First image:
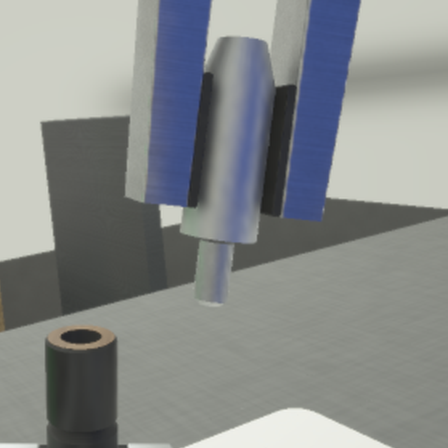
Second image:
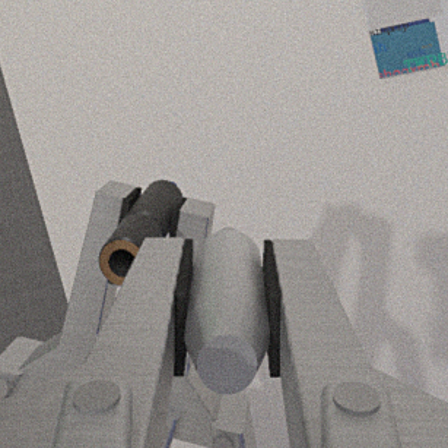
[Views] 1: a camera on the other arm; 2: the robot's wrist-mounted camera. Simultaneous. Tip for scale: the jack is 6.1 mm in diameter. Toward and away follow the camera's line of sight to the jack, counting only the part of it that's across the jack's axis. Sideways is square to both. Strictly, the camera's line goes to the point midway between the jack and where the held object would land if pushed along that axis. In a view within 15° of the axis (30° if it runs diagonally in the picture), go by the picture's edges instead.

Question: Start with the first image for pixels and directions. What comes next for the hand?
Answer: Swing the gripped plug's tail end 7 degrees to the left and 6 degrees nearer to the camera, pivoting on its tip. Shift the gripped plug 20 mm to the left and 13 mm nearer to the camera. Then push it straight in.
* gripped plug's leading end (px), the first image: (209, 304)
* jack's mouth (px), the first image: (81, 336)
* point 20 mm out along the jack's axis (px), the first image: (79, 201)
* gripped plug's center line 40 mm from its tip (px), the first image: (240, 56)
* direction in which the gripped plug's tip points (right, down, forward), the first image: [-0.12, 0.99, 0.04]
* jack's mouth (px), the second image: (122, 263)
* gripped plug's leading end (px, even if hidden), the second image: (228, 239)
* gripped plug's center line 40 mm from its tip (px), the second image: (227, 354)
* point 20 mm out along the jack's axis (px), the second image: (86, 319)
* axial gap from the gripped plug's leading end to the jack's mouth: 1 mm
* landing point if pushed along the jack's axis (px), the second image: (229, 236)
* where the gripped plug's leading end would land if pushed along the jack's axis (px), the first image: (209, 310)
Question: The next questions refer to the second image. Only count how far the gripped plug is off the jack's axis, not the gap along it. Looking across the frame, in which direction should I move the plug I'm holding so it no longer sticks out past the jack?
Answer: To the left.
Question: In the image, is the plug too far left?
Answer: No
